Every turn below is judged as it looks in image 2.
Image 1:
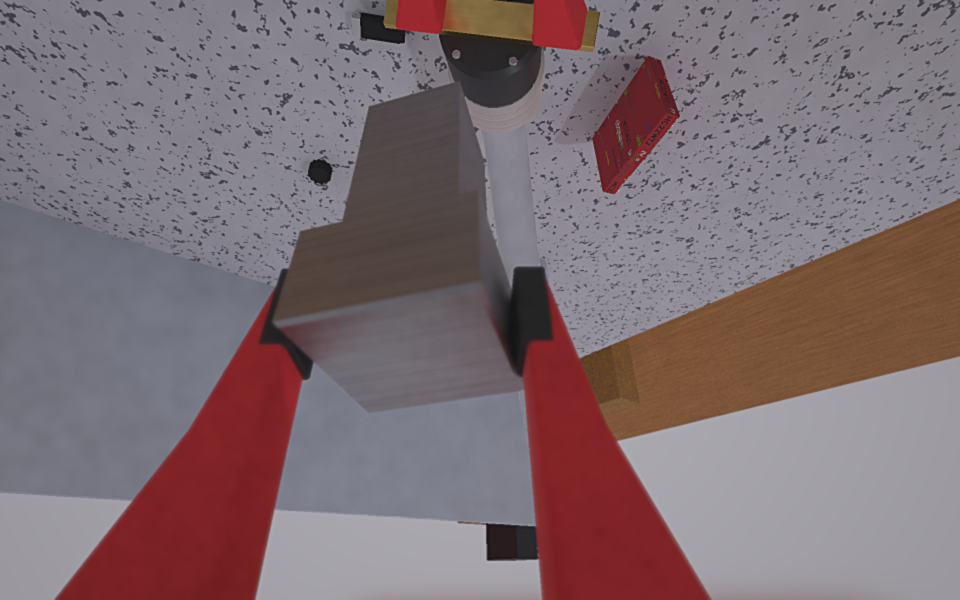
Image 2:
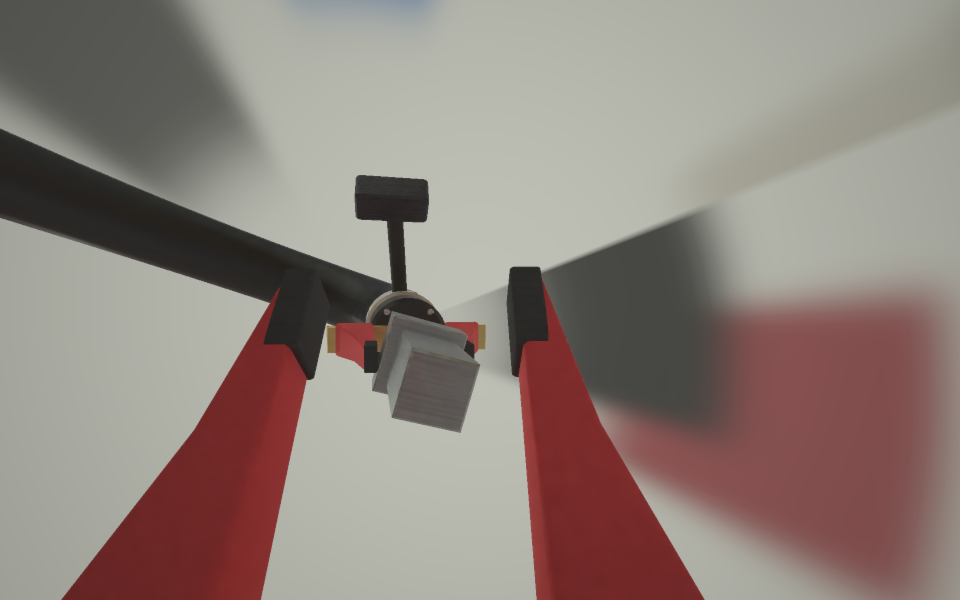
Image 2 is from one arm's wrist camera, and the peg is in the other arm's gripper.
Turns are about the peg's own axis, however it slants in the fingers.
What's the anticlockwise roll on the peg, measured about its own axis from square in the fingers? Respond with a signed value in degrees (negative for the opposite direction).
-15.8
